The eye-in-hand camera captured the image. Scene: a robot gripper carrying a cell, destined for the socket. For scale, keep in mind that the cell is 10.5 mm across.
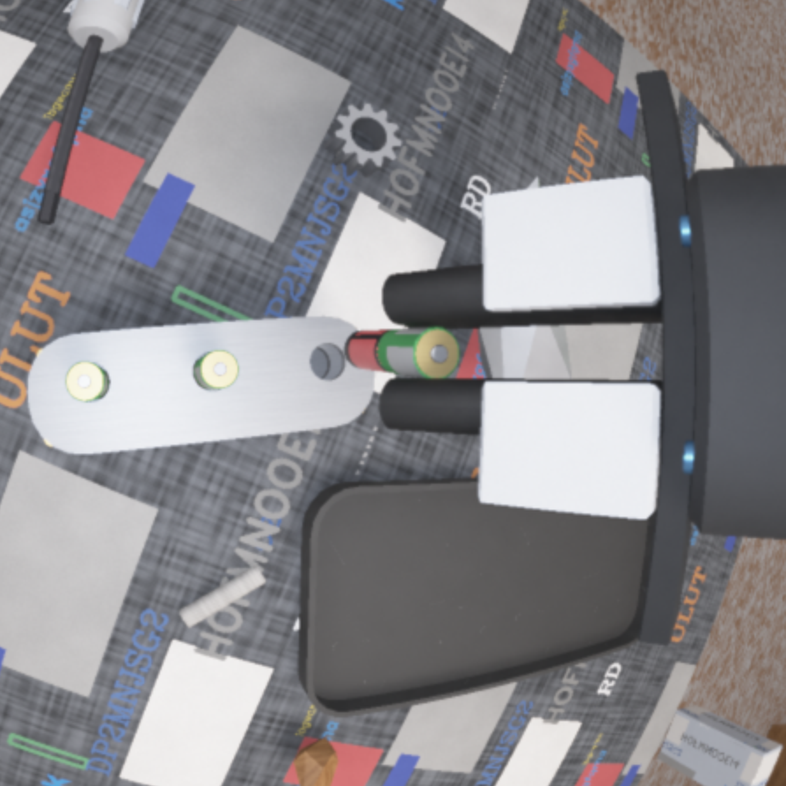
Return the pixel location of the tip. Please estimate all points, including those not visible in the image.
[362, 349]

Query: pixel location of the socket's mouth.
[327, 361]

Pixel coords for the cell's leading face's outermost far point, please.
[379, 346]

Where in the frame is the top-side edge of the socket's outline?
[324, 342]

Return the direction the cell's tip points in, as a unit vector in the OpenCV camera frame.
[-0.26, -0.09, 0.96]

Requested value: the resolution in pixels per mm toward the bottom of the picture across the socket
3.2

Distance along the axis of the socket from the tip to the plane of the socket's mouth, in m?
0.026 m

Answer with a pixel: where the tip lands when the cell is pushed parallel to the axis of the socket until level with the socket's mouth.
[331, 355]

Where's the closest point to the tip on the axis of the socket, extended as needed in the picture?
[358, 357]

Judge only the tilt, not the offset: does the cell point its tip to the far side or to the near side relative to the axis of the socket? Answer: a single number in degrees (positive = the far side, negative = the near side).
3

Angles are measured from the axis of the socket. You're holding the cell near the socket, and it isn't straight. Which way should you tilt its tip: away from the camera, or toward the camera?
toward

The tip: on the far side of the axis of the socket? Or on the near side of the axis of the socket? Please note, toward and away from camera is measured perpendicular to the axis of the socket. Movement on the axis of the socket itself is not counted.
Far side

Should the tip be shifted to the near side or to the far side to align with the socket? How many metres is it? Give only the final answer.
Near side, 0.001 m

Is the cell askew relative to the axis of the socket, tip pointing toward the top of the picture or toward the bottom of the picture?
Up

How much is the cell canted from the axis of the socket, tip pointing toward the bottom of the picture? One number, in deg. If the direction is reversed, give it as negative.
-5
